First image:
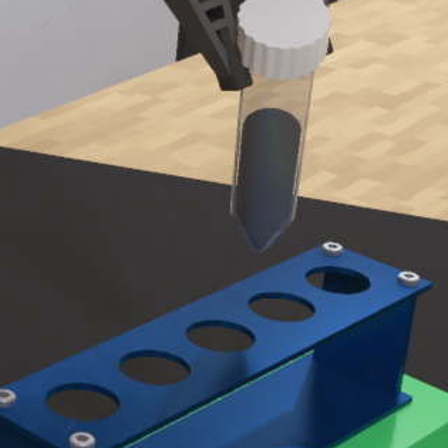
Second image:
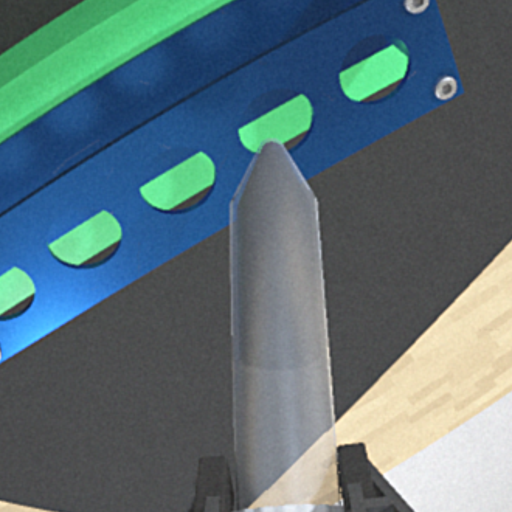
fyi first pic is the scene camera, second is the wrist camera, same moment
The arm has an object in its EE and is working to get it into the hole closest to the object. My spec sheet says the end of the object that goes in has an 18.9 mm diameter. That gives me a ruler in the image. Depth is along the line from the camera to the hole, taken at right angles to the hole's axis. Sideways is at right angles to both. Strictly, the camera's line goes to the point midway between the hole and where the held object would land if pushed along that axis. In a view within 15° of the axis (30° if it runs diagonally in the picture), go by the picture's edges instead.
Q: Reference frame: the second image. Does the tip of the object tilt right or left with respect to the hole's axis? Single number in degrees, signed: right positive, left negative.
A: 23
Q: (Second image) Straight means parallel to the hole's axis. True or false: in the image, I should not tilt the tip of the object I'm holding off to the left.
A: False
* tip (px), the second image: [271, 144]
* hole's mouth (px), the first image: [281, 306]
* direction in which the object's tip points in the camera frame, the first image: [0.08, 0.63, 0.77]
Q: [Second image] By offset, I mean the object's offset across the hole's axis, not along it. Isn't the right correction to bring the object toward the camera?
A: No
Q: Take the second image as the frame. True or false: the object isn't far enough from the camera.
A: True
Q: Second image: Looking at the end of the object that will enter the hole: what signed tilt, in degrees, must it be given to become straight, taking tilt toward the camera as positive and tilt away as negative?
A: -14°
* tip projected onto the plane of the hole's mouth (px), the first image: [251, 301]
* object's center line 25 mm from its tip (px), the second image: [275, 238]
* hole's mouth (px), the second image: [277, 124]
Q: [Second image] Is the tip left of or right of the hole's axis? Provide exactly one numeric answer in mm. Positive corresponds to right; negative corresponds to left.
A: -4
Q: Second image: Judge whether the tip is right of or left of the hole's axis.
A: left
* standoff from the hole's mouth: 19 mm
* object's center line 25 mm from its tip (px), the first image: [264, 191]
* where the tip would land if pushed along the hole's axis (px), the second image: [250, 109]
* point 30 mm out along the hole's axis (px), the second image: [316, 184]
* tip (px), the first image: [258, 246]
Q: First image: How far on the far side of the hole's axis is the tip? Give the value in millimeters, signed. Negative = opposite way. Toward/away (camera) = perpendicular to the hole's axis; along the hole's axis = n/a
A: 1
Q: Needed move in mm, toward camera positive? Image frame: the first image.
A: 1 mm
